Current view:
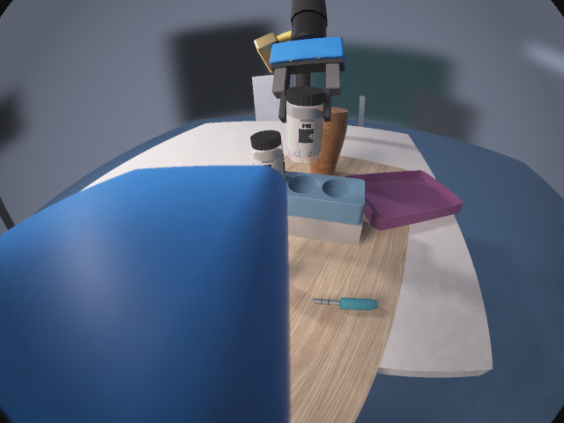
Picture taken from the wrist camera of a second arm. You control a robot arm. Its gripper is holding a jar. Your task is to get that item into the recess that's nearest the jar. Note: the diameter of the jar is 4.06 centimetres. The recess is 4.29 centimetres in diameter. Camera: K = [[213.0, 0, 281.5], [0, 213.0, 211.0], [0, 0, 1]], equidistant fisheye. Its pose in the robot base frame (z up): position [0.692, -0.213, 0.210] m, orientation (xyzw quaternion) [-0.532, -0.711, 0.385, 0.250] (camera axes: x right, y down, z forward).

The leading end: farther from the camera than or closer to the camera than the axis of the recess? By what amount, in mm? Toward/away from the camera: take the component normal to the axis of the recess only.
Unclear from this view: probably between 8.0 mm closer and 2.0 mm farther. I'd look again from closer, or from another side.

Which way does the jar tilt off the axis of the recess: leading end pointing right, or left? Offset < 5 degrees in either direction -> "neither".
neither

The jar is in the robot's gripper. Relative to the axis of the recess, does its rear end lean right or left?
right

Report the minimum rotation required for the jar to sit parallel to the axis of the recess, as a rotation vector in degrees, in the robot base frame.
[5, -4, -1]

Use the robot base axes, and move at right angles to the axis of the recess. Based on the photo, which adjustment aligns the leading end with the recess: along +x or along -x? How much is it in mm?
Unclear from this view: somewhere between 6.0 mm -x and 4.0 mm +x. I'd look again from closer, or from another side.

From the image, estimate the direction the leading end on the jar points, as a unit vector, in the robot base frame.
[-0.19, -0.09, -0.98]

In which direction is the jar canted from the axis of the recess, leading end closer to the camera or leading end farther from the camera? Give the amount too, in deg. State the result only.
4.8 degrees farther

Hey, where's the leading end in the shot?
[303, 155]

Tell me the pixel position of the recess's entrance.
[303, 184]

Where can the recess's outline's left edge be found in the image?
[288, 184]

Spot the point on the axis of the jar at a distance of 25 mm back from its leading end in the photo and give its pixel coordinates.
[304, 138]

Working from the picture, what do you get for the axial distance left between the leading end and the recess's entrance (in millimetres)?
44.2

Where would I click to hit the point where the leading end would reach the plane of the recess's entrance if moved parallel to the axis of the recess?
[304, 184]
